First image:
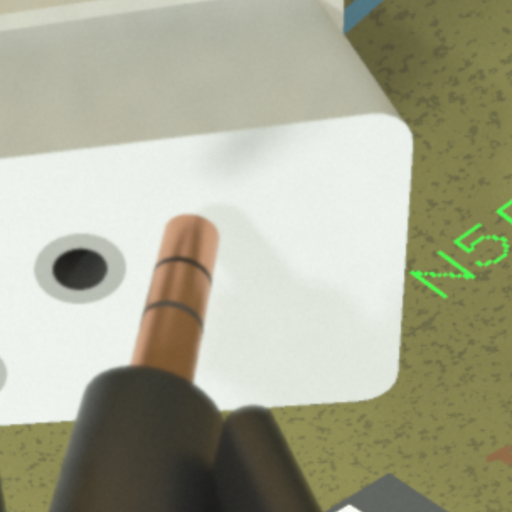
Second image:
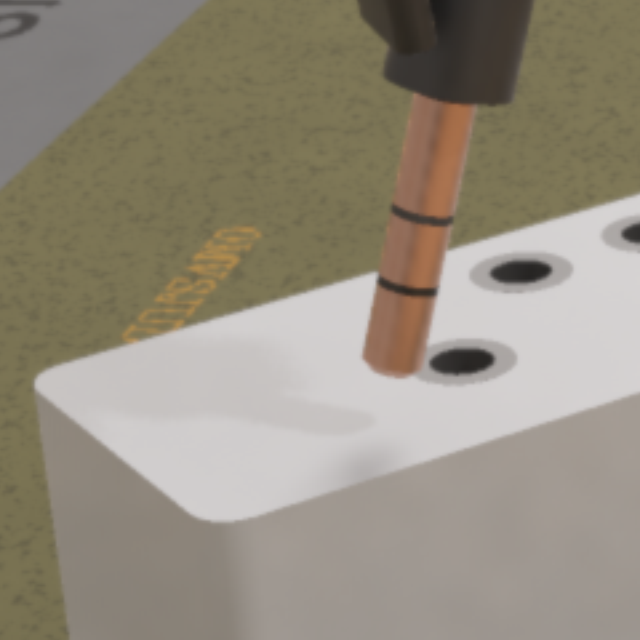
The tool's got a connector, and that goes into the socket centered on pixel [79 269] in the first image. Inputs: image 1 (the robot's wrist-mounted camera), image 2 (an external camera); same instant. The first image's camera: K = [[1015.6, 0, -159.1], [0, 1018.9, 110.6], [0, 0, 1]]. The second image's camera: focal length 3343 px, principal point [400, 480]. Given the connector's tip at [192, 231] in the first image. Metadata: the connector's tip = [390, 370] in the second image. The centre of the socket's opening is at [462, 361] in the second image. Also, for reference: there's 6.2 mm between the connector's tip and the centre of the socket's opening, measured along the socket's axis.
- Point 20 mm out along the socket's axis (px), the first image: [95, 383]
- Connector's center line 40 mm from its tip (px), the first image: [133, 502]
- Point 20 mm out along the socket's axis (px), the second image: [448, 186]
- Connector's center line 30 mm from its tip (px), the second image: [448, 86]
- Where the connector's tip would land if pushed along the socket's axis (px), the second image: [395, 425]
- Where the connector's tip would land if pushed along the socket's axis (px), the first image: [183, 200]
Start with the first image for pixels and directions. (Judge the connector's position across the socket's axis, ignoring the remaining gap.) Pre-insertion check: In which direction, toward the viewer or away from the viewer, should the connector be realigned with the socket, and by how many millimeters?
Away from the viewer, 8 mm
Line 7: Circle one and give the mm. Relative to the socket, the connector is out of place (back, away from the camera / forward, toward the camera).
Forward, toward the camera, 8 mm
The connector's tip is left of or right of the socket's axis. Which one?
Right
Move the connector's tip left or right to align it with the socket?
Left
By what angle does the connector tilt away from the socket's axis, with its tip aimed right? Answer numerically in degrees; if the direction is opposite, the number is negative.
+17
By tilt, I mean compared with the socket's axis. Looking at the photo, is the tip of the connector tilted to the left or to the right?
To the right.
